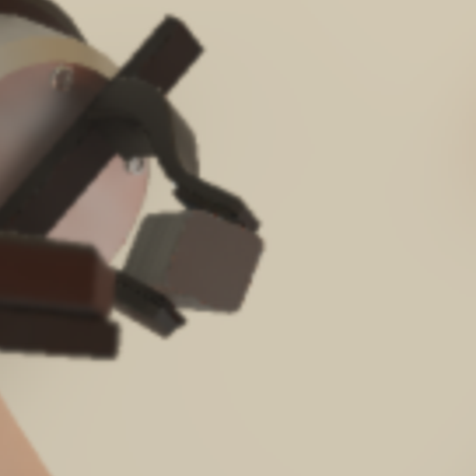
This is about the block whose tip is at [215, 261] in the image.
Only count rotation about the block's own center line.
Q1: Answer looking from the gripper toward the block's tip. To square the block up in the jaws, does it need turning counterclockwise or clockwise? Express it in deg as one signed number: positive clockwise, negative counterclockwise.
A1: -18
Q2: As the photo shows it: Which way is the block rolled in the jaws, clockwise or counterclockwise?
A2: counterclockwise
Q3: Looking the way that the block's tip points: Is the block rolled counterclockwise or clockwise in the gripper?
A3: clockwise
